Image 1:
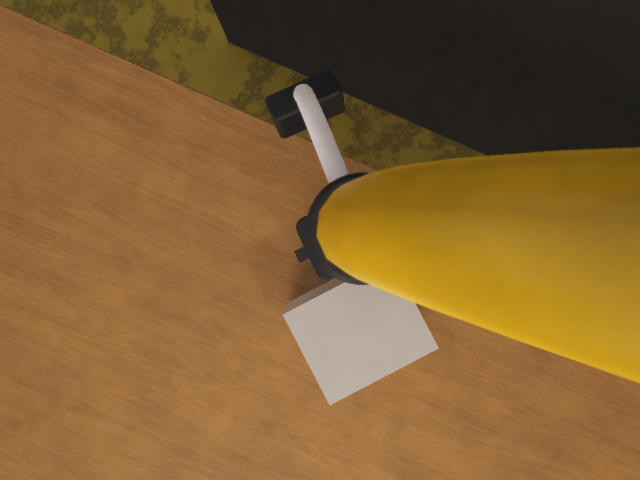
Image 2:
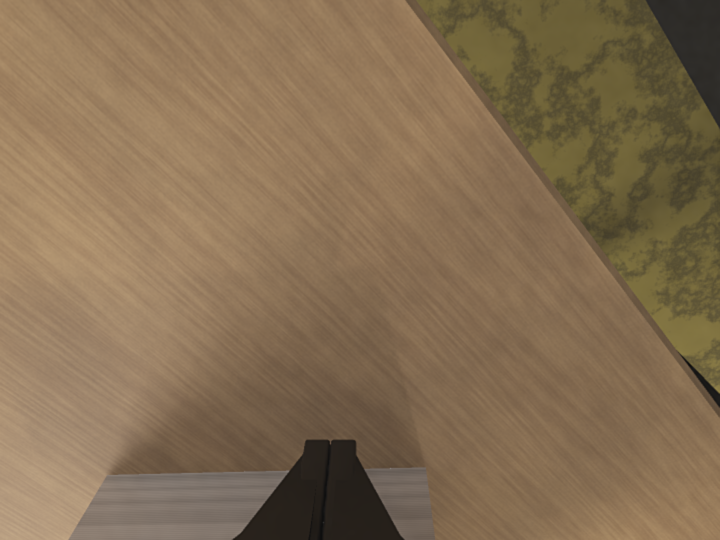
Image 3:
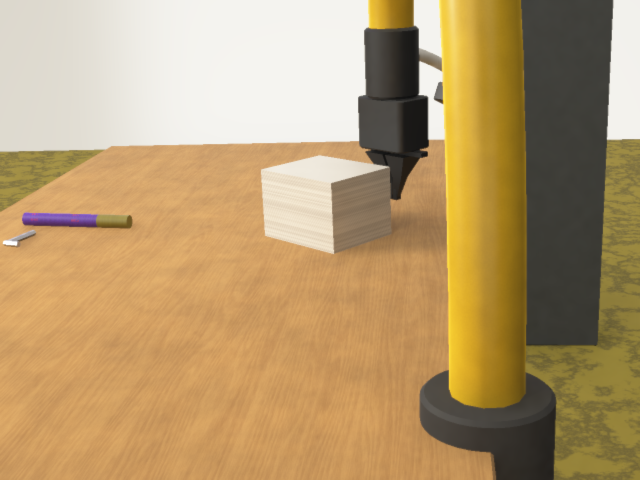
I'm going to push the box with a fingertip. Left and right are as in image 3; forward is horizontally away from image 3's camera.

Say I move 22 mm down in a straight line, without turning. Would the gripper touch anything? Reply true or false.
false
